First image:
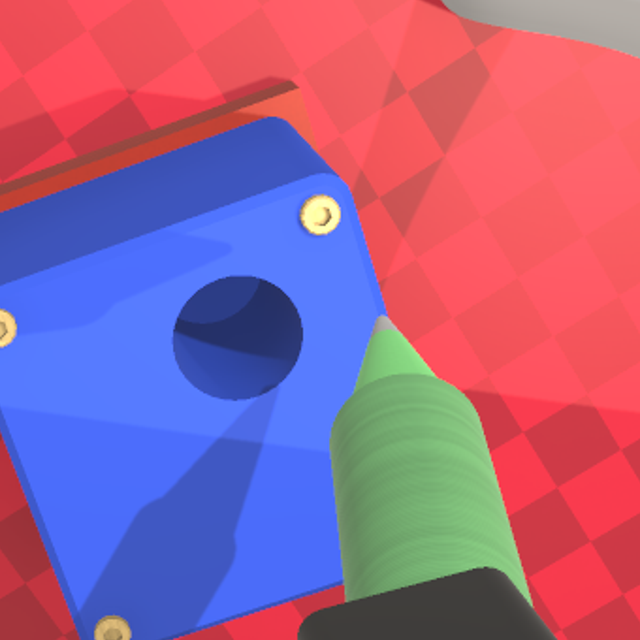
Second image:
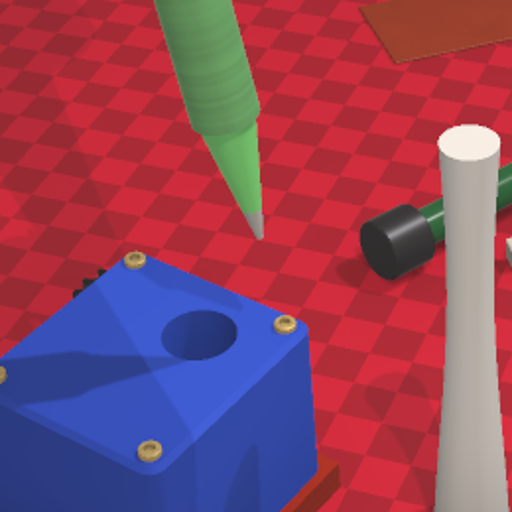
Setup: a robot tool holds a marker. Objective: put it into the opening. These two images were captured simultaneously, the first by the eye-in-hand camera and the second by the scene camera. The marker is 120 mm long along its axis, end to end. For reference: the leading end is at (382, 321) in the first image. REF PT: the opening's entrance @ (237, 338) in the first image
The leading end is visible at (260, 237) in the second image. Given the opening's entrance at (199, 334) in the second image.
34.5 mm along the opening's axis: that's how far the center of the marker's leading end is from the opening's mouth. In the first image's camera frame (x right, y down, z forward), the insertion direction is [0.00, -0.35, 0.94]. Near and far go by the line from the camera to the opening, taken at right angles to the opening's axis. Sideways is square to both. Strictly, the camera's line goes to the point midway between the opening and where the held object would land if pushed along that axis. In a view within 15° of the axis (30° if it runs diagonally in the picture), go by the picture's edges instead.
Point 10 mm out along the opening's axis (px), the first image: (246, 358)
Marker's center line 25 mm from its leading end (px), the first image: (397, 400)
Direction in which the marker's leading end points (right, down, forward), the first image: [0.13, -0.44, 0.89]
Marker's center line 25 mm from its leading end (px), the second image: (236, 154)
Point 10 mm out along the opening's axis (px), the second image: (195, 305)
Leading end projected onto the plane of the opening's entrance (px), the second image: (269, 342)
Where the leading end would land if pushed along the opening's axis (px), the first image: (334, 257)

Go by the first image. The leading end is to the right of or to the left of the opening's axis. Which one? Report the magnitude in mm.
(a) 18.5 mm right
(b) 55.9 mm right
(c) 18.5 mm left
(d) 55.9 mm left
a

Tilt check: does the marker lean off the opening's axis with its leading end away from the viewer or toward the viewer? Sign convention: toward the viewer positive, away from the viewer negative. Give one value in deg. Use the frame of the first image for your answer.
1

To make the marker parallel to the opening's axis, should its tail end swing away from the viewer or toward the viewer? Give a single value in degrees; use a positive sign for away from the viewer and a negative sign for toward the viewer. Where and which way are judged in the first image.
-1

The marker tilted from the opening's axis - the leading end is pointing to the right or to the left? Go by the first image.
Right

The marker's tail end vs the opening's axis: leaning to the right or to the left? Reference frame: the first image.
Left

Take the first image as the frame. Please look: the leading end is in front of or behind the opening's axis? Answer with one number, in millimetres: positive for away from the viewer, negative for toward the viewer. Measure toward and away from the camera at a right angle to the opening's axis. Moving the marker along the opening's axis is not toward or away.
-3.2

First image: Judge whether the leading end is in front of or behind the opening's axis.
In front

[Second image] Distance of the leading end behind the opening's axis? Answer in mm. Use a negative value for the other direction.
-6.2

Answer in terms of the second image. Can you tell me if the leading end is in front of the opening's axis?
Yes

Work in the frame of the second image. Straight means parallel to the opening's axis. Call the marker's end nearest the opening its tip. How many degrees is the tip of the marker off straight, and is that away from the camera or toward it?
3°, toward the camera

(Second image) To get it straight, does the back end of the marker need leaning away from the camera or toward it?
Toward the camera
